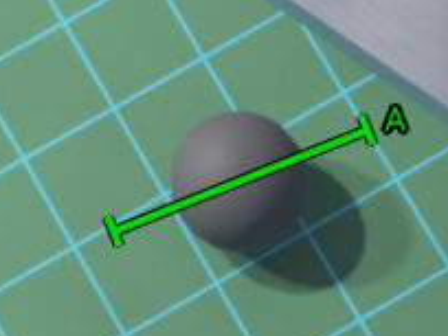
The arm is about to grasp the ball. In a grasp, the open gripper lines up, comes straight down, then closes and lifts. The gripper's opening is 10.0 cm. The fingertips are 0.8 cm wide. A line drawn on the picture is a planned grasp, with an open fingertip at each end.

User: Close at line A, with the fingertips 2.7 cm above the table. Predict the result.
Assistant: It's held firmly, and lifts cleanly.
